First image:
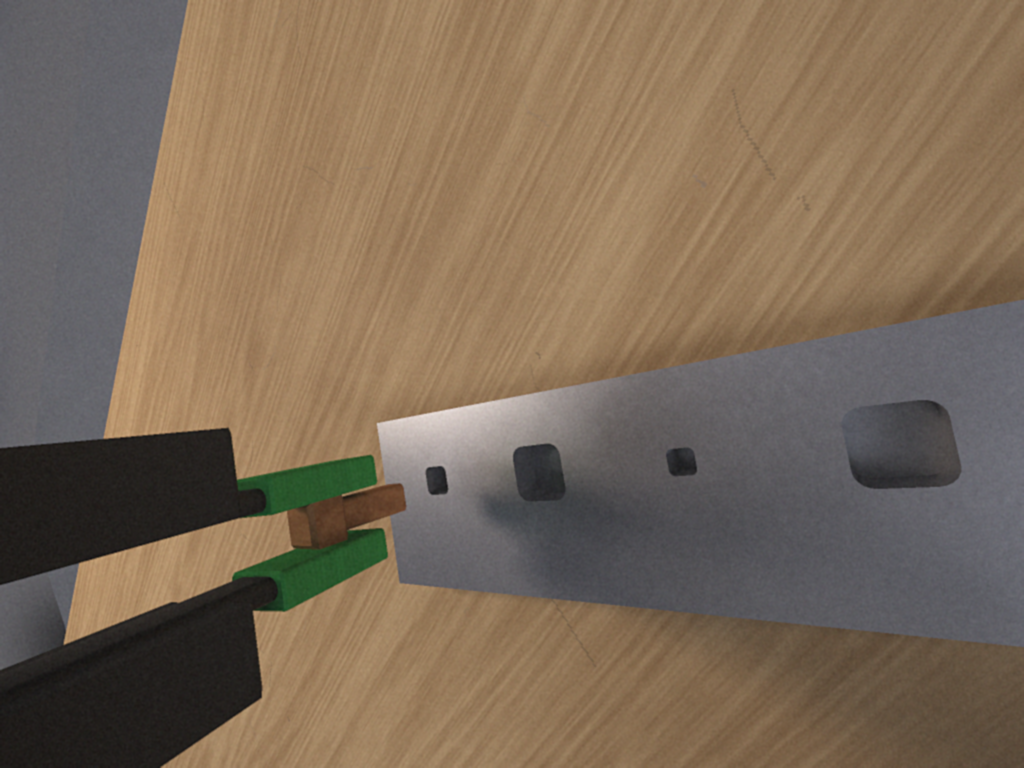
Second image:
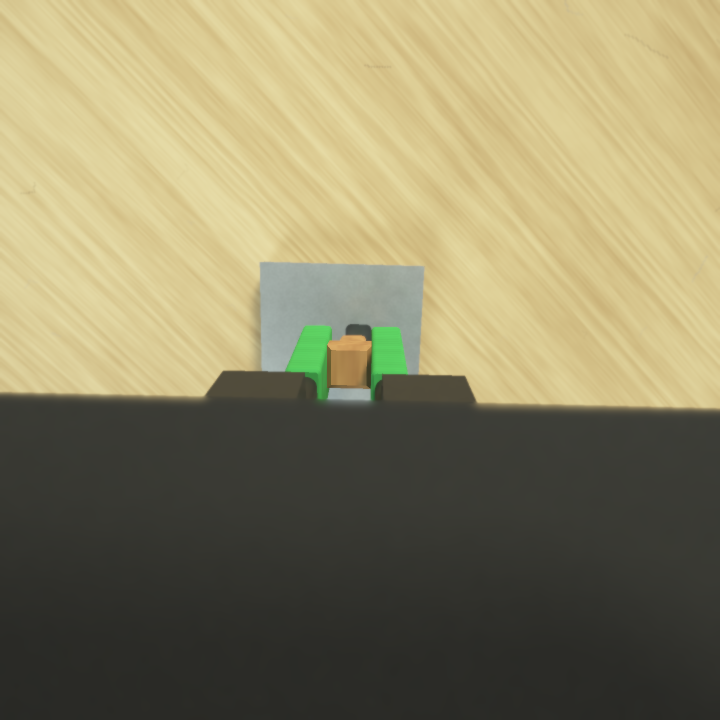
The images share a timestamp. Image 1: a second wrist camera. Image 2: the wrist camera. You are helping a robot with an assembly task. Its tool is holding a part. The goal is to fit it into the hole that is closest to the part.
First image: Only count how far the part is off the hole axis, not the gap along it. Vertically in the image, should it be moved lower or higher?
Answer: Higher
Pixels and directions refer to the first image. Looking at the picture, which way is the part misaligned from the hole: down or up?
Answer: Down
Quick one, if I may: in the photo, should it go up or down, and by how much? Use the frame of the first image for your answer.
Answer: Up, 1 mm
